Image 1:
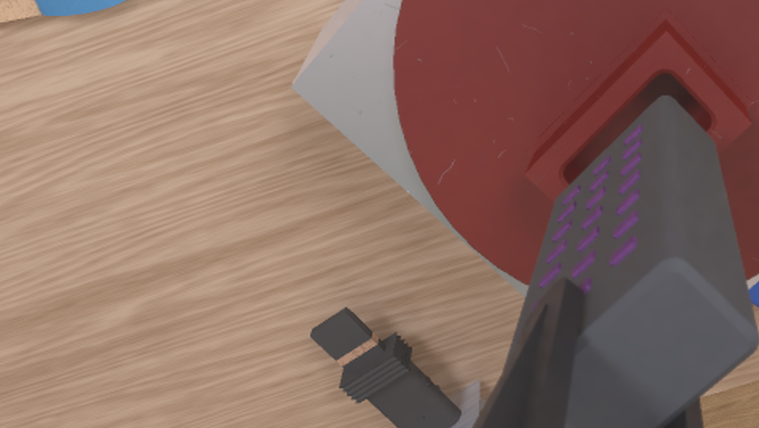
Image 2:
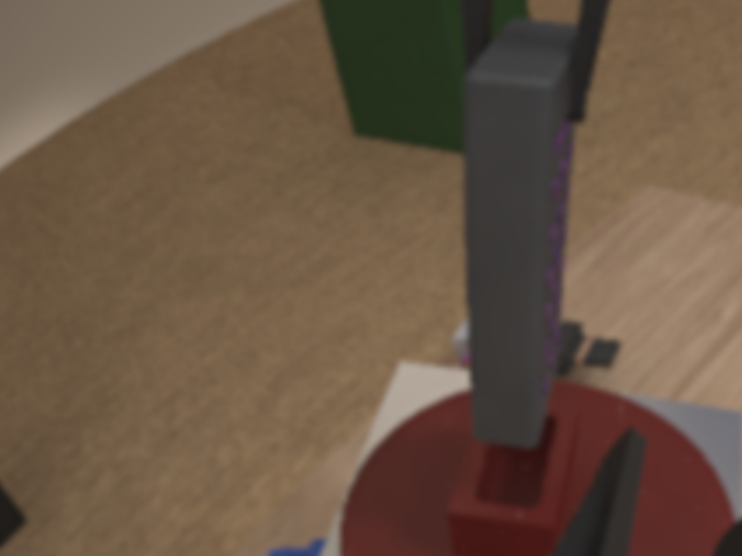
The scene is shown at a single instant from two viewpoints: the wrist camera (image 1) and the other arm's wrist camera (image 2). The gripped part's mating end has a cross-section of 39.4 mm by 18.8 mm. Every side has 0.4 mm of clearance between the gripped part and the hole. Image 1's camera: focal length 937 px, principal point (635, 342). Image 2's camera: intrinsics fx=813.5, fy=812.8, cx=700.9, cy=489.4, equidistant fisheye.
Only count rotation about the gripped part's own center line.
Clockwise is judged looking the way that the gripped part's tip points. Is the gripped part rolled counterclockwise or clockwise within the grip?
clockwise

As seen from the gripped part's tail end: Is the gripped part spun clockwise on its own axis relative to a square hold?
yes

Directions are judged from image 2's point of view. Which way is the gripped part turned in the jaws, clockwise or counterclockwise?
clockwise
